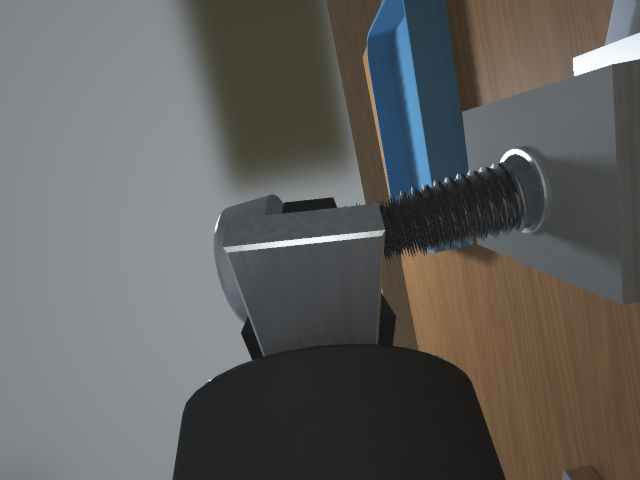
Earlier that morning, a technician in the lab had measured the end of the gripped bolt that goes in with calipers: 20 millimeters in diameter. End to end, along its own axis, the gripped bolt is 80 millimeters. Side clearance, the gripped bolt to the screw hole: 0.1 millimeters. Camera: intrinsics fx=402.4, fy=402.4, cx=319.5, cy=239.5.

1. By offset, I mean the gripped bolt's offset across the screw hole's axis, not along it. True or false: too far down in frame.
True
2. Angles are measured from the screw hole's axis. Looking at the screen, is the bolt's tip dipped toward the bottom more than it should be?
No
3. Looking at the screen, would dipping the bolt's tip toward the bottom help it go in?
Yes
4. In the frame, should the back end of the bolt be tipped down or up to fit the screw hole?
up
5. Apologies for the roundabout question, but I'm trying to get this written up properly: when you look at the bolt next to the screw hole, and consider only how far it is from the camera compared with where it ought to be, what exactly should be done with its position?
Move it farther from the camera
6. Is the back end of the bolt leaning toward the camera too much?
No
